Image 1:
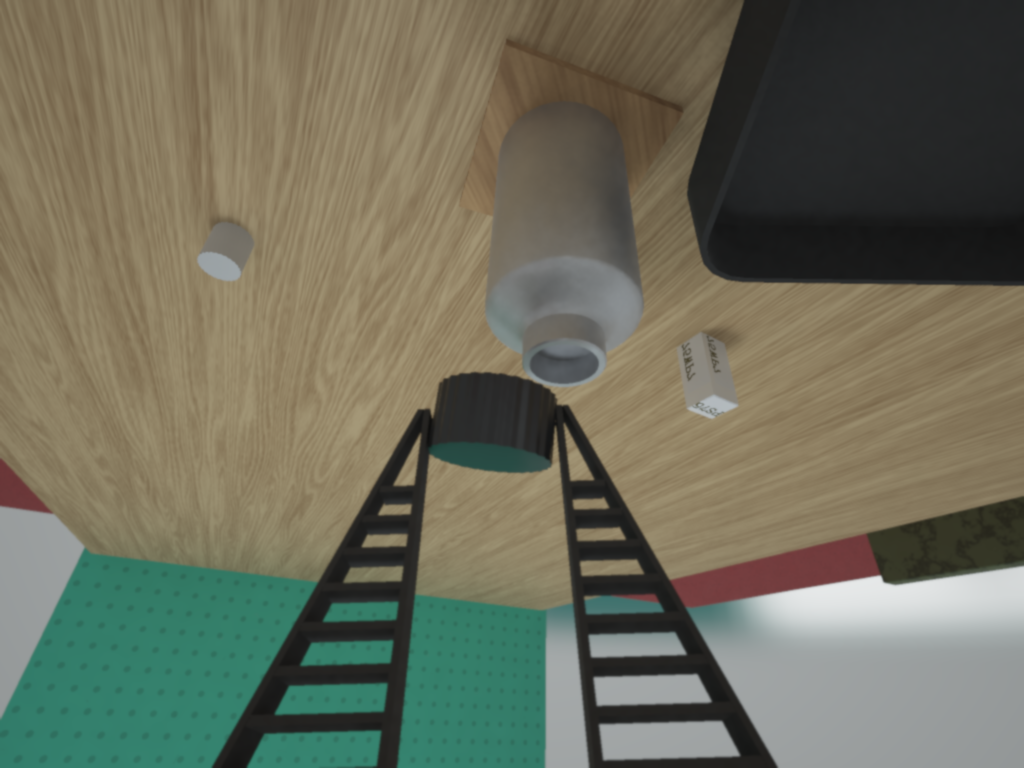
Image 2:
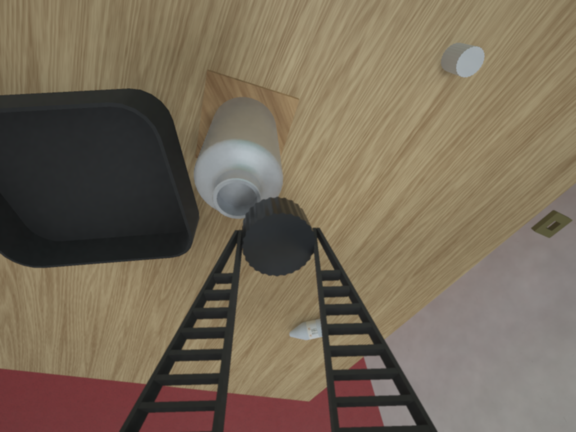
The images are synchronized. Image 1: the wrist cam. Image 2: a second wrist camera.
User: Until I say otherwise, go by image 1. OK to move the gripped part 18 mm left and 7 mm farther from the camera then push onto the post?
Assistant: Not yet. That move goes the wrong way. Tilt the gripped part's tail end 4.1° right and 11.0° closer to the camera, pivoting on its leading end. Move the gripped part 18 mm right and 7 mm farther from the camera. Then slide it straight on.
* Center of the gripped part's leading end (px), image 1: [497, 395]
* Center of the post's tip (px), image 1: [564, 365]
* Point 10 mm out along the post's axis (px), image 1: [564, 394]
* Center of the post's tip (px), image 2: [237, 200]
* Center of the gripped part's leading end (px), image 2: [275, 227]
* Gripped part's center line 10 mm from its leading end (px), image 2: [277, 237]
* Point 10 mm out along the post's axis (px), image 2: [235, 211]
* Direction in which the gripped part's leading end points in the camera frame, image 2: [-0.15, -0.44, 0.89]
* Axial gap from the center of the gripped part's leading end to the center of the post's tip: 15 mm
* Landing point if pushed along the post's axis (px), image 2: [274, 208]
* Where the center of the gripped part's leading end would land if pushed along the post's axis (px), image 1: [500, 349]
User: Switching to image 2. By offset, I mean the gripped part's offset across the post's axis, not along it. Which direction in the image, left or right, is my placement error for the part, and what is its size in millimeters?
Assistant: Right, 19 mm
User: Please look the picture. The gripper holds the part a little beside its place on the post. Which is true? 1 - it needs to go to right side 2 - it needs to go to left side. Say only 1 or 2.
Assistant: 2
